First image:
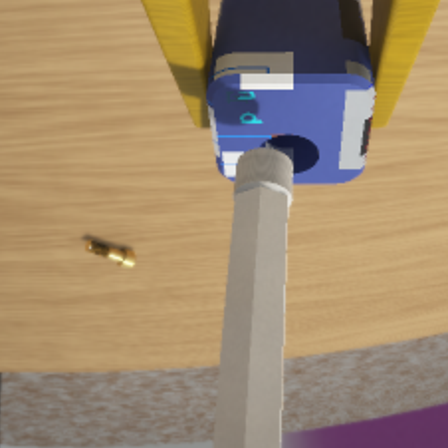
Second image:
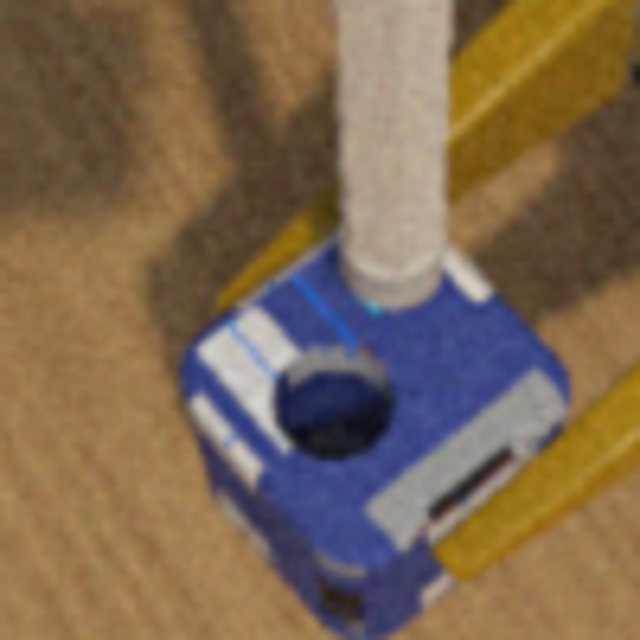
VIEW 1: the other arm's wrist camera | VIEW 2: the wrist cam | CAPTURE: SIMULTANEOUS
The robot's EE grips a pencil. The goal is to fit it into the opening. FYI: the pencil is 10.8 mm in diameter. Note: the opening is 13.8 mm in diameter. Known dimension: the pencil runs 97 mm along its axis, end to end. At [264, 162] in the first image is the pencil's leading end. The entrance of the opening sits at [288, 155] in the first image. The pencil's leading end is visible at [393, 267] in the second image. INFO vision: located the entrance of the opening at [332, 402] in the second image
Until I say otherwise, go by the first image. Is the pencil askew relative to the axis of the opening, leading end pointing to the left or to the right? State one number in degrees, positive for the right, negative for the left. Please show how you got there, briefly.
Leading end at [264, 162]
50 mm back along its center line: [248, 427]
If it were straight, that would be at [257, 428]
The difference has a component of 8.7 px to the left
At about 6.88 px/mm, that's 8.7 / 6.88 = 1.3 mm
Its tail end leans asin(1.3 / 50) = 1° that way, so its leading end points to the right
Final answer: 1

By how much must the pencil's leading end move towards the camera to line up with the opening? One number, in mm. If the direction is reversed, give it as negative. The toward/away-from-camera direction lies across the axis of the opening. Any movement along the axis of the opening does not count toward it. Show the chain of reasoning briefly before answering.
The first image: leading end at [264, 162], opening at [288, 155]
The second image: leading end at [393, 267], opening at [332, 402]
Let g be the gap along the axis, d the offset away from the first image's camera, and s the offset to the right in the first image
s ≈ -4.8 mm
In the first image it looks 1.3 mm out along the axis: 0.77 g + 0.63 d + 0.02 s = 1.3
In the second image it looks 7.4 mm across the axis (right is positive): -0.83 d + 0.56 s = 7.4
Solving: g = 11.8 mm, d = -12.2 mm
Final answer: -12.2

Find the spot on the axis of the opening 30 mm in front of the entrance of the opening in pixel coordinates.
[288, 277]

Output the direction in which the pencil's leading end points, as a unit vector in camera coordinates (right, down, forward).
[0.02, -0.72, 0.70]

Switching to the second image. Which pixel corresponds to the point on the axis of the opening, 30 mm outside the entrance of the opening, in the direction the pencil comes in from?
[326, 295]

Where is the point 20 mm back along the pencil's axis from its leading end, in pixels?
[391, 180]

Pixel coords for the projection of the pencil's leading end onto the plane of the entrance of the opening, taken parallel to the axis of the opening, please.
[392, 309]

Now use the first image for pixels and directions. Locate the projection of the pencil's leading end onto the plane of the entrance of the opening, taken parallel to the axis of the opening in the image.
[266, 117]

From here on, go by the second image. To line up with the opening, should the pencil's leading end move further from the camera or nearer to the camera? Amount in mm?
11.1 mm nearer

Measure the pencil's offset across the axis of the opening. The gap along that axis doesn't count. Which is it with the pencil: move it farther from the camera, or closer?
Move it closer to the camera, 11.1 mm.
